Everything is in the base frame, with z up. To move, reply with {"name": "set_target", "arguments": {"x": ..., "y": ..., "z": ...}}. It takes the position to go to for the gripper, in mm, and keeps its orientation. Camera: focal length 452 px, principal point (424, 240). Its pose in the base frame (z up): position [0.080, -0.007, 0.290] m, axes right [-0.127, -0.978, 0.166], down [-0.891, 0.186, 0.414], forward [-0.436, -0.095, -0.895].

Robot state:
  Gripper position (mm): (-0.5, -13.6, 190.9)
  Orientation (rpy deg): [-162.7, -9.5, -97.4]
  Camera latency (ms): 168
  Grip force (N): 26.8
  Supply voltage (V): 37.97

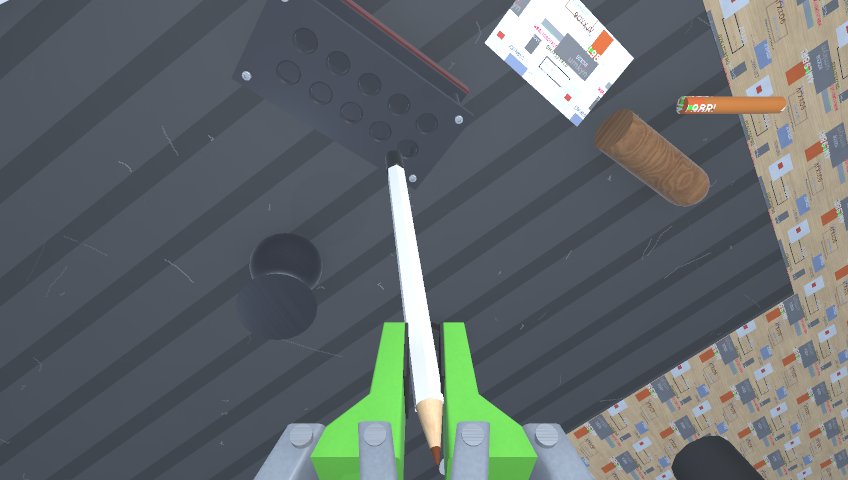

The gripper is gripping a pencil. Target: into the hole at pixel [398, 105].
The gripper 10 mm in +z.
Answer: {"name": "set_target", "arguments": {"x": -0.5, "y": -13.6, "z": 200.9}}
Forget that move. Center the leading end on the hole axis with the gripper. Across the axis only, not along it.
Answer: {"name": "set_target", "arguments": {"x": 12.6, "y": -17.2, "z": 193.9}}
